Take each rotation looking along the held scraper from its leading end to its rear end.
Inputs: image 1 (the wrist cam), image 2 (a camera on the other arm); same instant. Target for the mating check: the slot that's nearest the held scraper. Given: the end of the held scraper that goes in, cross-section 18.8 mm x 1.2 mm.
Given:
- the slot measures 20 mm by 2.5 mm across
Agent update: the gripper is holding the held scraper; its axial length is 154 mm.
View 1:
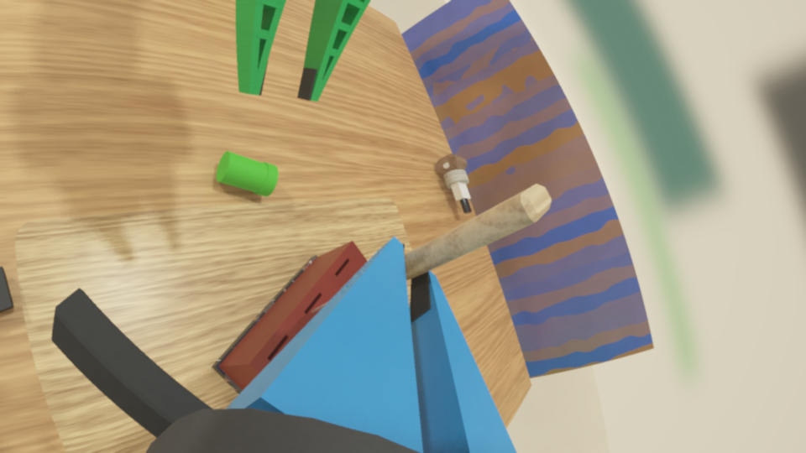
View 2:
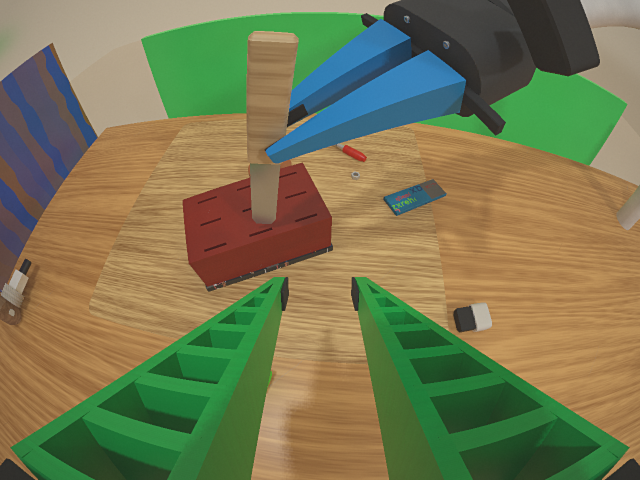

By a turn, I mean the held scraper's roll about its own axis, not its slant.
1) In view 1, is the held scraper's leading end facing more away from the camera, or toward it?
Away

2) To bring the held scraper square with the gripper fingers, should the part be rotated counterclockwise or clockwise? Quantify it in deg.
24° clockwise
